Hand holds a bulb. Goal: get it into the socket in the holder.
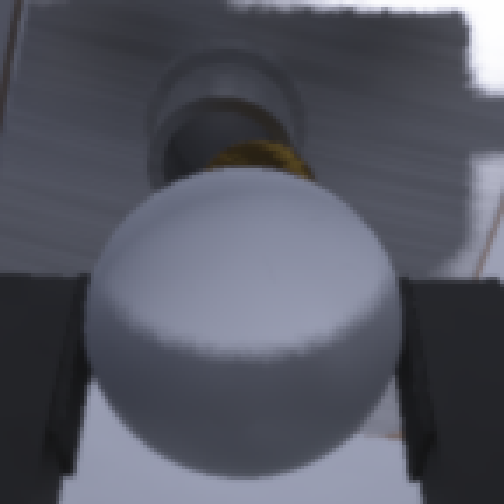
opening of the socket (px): [222, 167]
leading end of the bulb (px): [258, 196]
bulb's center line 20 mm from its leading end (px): [249, 272]
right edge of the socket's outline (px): [281, 169]
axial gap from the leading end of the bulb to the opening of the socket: 10 mm
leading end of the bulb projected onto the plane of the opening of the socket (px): [258, 163]
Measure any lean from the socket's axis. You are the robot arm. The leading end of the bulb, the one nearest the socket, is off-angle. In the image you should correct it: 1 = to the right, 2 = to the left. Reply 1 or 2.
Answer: 2
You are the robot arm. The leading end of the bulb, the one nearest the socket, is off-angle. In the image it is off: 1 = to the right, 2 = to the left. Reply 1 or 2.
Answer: 1
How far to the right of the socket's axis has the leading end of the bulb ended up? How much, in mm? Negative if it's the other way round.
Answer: 4
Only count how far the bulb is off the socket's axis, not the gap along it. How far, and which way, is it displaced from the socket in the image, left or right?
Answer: 4 mm right
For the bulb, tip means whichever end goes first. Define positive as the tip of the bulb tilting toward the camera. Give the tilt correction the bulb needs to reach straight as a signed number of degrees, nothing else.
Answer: 3
